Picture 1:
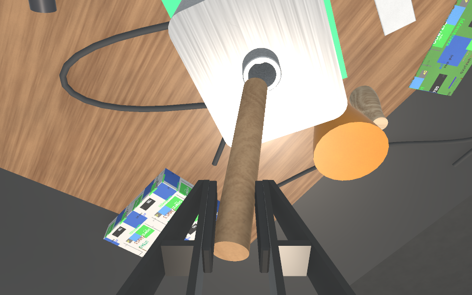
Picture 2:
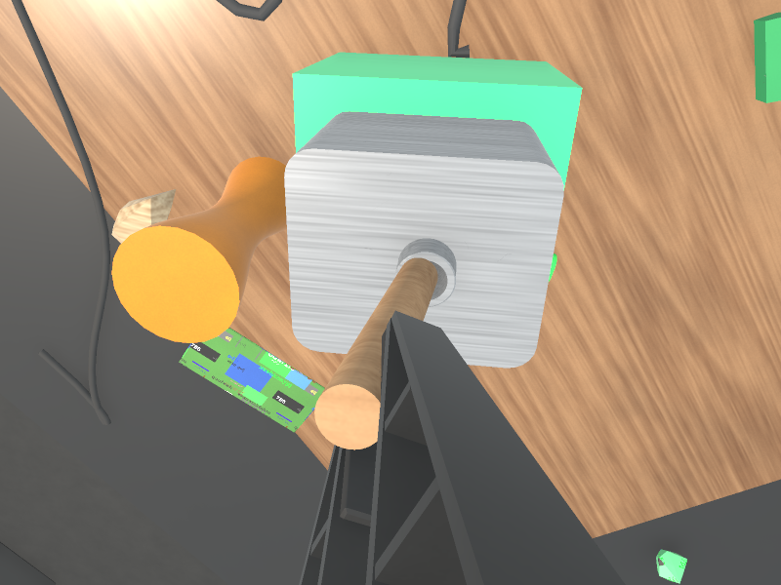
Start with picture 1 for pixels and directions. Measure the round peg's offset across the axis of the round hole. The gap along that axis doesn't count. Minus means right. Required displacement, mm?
-3 mm
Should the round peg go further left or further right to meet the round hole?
right
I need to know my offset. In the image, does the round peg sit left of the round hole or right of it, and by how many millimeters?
Left of it, 3 mm
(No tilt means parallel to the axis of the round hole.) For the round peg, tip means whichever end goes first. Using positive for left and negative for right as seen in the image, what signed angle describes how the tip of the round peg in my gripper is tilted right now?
-9°
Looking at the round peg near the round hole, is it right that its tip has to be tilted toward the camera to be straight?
No
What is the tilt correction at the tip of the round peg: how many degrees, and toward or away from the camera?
7° away from the camera
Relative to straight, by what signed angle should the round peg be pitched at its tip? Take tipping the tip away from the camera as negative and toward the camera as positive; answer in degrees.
-7°
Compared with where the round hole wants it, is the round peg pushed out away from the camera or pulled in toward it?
Pushed out
